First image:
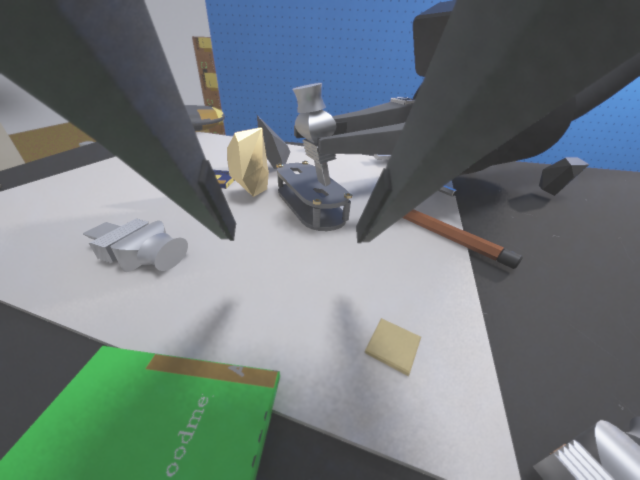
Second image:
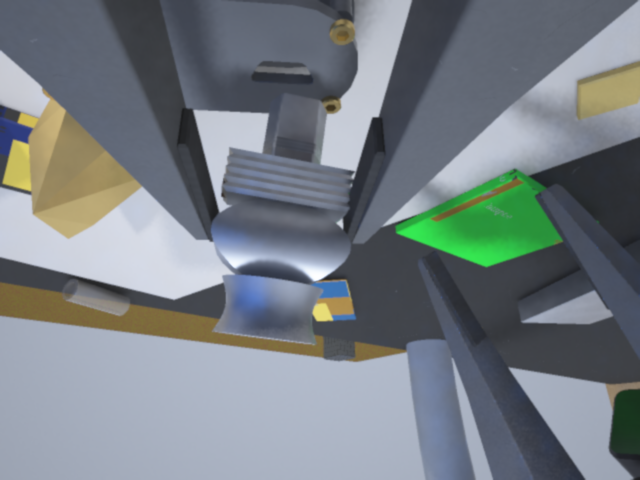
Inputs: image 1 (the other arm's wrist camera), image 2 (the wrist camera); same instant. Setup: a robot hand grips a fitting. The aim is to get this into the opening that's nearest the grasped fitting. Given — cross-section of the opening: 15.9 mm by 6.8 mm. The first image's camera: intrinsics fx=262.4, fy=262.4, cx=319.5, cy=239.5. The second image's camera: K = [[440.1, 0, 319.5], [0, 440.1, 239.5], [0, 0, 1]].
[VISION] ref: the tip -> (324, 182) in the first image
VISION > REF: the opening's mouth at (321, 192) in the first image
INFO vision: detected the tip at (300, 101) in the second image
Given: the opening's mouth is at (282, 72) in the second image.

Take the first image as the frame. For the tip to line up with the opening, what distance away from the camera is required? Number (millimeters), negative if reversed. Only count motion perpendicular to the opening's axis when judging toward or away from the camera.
4.1
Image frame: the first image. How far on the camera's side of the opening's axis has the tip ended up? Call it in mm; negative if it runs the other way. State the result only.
4.1
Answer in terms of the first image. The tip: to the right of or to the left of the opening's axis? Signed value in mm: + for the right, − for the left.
2.0
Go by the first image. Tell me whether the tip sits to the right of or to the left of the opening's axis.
right
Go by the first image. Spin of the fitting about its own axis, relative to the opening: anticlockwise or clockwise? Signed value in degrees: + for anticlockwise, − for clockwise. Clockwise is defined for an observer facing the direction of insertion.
-6
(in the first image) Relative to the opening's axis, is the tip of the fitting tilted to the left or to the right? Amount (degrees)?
right, 13°
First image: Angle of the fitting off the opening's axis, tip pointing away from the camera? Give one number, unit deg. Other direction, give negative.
-1
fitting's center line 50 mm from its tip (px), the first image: (309, 100)
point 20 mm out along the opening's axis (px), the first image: (322, 164)
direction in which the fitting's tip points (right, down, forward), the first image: [0.18, 0.82, 0.54]
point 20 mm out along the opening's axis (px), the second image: (281, 137)
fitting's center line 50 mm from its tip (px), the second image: (270, 305)
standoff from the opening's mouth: 8.9 mm
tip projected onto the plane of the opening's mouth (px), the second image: (300, 74)
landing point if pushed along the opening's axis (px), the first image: (324, 194)
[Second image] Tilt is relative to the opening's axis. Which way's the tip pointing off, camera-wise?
Toward the camera.
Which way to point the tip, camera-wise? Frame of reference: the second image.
Away from the camera.
